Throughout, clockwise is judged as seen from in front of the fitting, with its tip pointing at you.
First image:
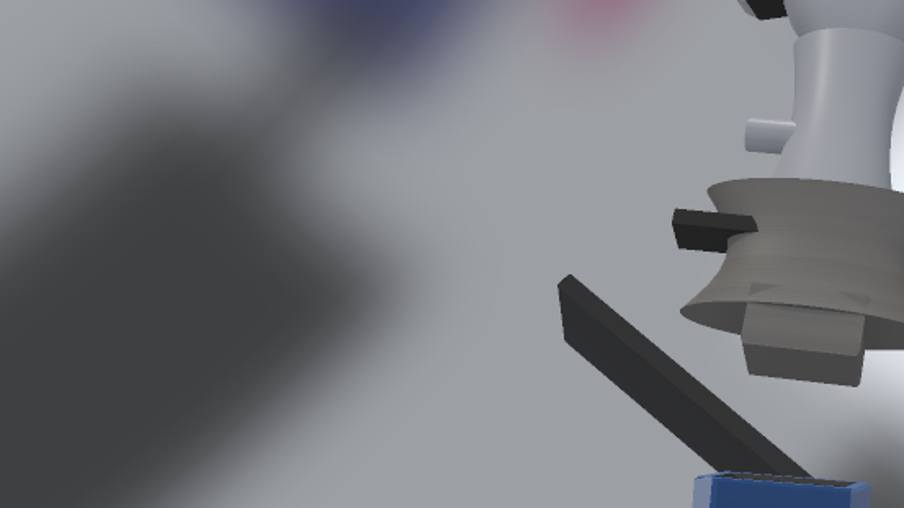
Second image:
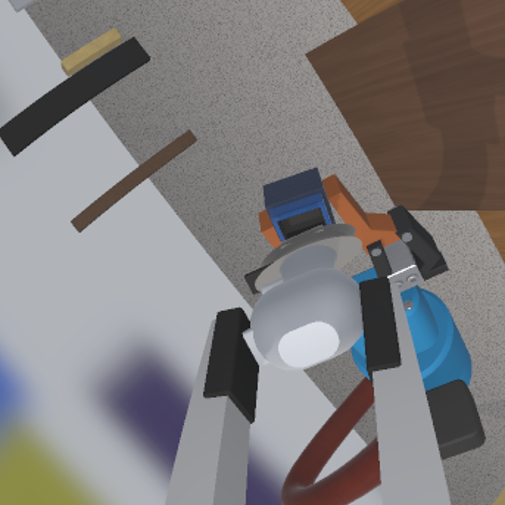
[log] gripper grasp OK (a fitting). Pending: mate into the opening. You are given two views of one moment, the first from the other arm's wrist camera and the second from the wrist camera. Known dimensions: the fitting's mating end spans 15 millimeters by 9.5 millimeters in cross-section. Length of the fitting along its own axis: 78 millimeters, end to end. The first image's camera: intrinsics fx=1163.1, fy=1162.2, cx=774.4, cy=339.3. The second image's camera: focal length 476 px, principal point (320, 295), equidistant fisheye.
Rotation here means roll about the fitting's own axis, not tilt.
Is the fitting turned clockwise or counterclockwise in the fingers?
clockwise
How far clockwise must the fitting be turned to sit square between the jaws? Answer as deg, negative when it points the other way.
-9
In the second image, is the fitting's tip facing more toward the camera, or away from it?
away
